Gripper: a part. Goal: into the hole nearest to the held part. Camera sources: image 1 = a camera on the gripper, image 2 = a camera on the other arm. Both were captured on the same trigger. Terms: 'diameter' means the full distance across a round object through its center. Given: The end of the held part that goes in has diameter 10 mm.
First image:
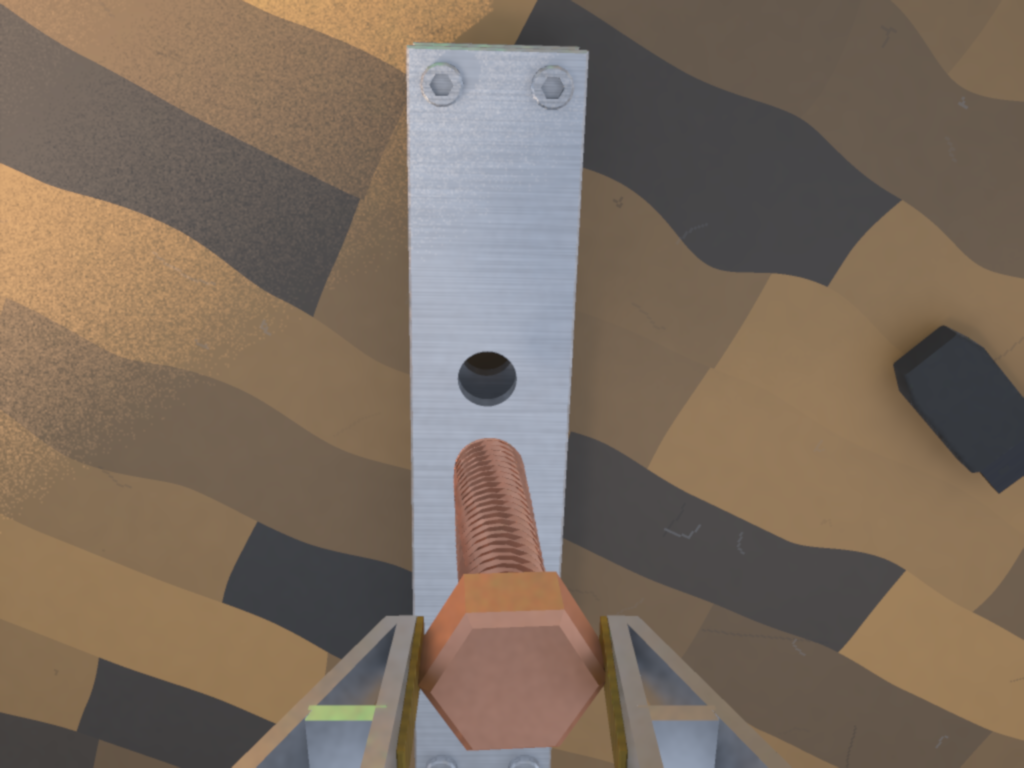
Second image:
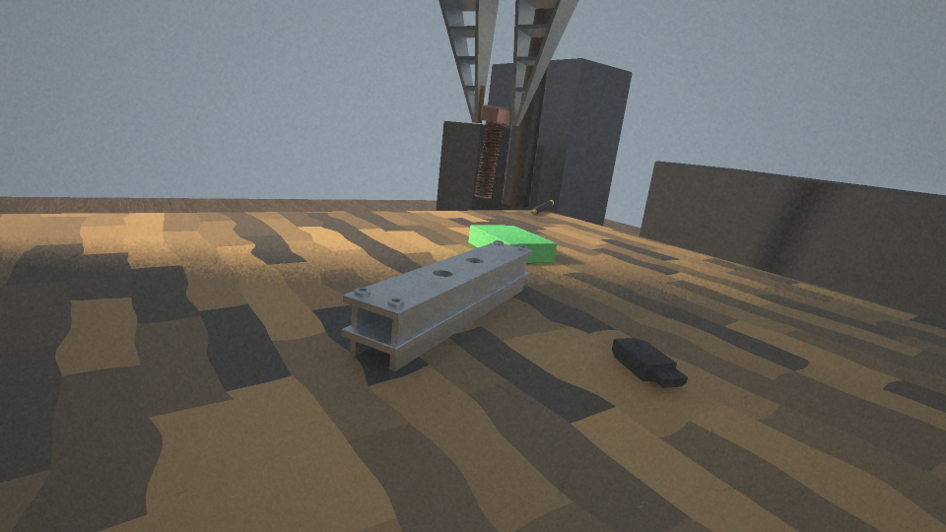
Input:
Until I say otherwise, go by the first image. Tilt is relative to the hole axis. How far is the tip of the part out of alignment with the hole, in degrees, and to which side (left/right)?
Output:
3 degrees, left

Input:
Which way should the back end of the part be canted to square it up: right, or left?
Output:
It should be canted left.

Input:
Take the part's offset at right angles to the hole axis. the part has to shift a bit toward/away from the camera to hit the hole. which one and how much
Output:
away, 0.7 mm
